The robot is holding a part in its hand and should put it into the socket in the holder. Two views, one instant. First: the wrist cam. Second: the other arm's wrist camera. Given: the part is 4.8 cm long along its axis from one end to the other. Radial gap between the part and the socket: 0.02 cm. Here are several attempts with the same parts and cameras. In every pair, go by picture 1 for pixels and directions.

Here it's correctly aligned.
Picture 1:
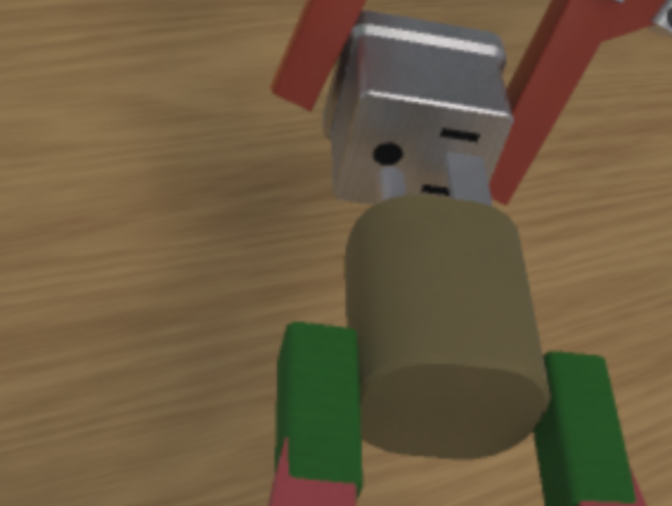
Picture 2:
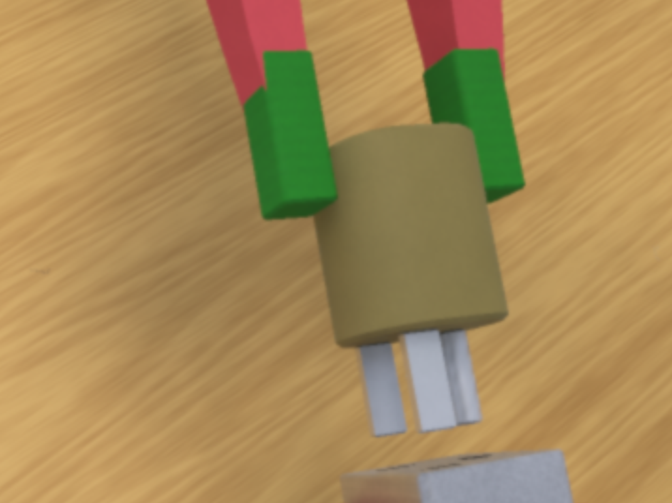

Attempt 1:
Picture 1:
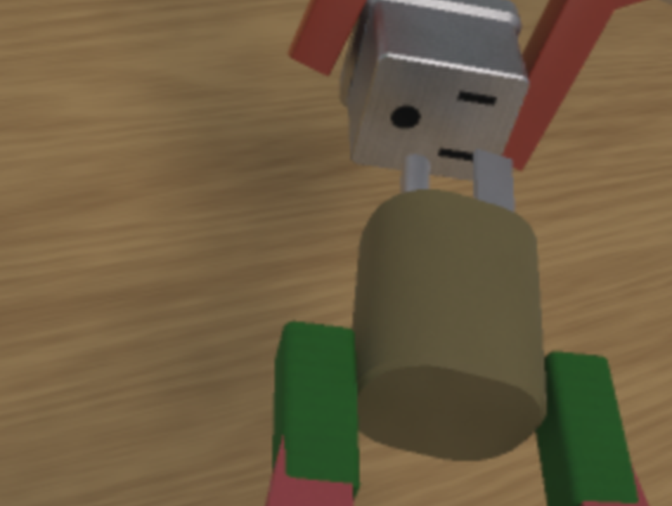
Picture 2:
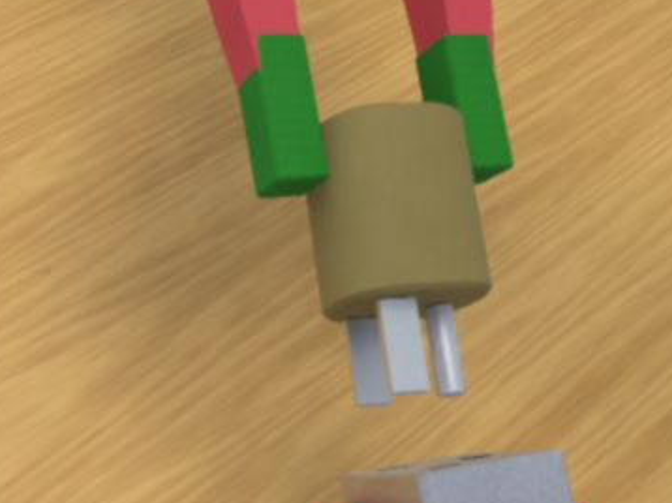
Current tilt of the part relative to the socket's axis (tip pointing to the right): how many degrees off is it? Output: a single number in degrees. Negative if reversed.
+6
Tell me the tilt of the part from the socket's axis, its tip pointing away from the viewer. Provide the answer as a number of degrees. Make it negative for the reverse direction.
-2
